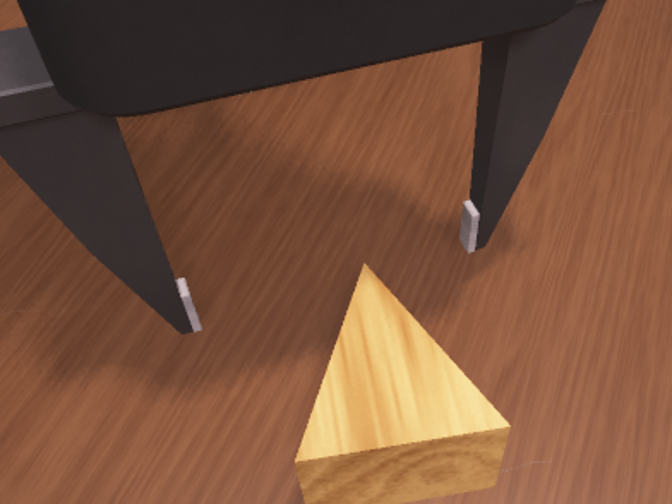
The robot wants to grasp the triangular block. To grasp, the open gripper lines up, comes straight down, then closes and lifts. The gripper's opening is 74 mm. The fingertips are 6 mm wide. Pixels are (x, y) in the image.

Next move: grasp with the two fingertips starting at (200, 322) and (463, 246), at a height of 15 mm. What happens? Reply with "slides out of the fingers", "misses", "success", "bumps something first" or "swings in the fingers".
misses
